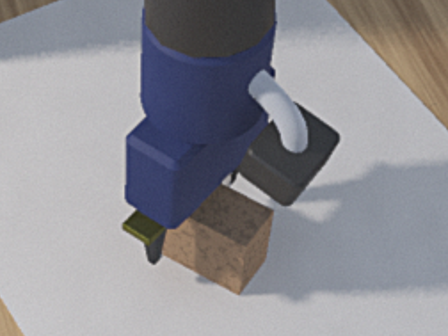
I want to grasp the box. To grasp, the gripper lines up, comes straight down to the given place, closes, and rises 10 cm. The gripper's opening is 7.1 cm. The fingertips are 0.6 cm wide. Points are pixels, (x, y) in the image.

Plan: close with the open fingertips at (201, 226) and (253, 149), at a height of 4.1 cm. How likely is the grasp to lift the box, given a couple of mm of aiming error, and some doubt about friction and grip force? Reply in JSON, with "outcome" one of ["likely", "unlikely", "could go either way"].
{"outcome": "unlikely"}
